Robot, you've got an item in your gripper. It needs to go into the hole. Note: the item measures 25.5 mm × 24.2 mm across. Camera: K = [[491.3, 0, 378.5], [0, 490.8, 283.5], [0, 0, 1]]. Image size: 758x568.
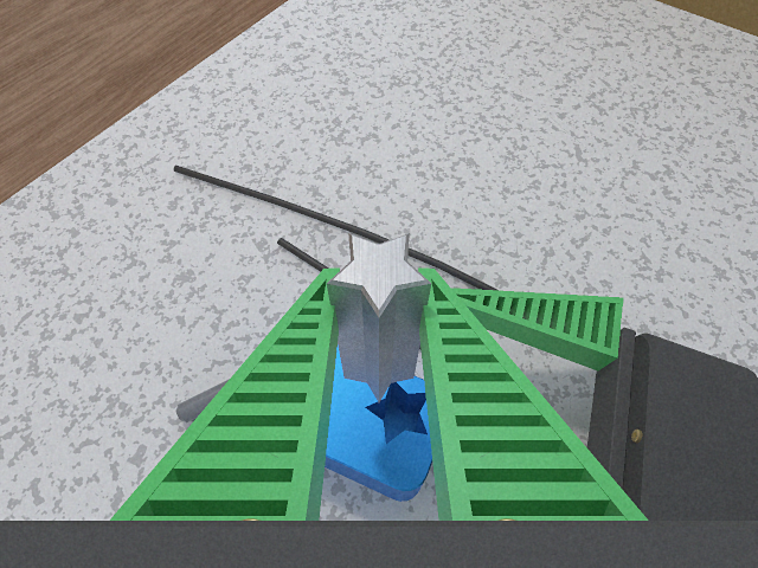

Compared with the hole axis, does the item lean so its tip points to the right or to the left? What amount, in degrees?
0 degrees
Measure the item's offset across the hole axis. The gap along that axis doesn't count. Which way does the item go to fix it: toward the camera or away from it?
Toward the camera, 4.2 mm.
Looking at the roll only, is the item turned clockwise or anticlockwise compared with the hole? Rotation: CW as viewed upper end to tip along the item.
anticlockwise
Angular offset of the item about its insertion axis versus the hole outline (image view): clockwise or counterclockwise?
counterclockwise
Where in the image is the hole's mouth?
(400, 410)
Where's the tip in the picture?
(379, 368)
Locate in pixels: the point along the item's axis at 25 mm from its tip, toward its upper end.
(379, 342)
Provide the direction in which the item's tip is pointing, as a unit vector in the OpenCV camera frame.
[0.00, 0.49, 0.87]
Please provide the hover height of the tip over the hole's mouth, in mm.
40.4
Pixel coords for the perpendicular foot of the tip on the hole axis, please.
(404, 381)
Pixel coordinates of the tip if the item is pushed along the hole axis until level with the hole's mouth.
(378, 399)
